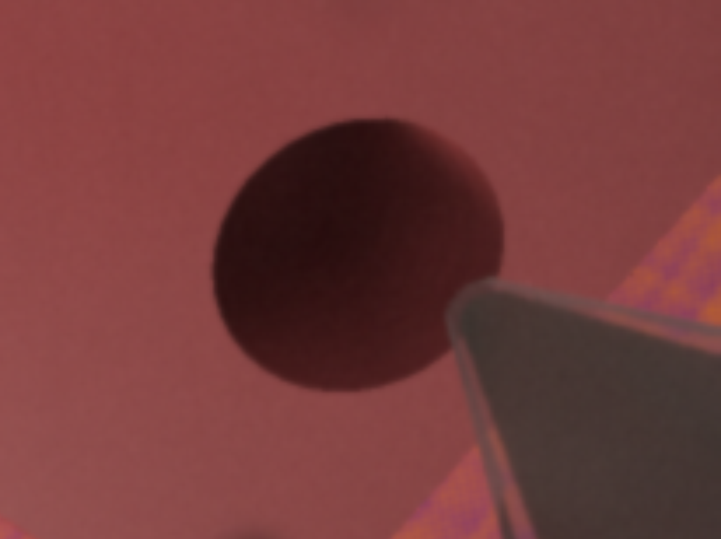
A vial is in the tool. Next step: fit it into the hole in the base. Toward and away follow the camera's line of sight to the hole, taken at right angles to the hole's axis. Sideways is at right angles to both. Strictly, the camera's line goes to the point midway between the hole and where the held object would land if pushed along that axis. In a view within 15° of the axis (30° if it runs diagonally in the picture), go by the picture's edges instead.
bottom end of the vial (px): (483, 310)
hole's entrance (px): (357, 258)
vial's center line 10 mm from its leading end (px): (593, 407)
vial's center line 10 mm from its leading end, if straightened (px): (600, 385)
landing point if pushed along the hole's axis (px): (370, 238)
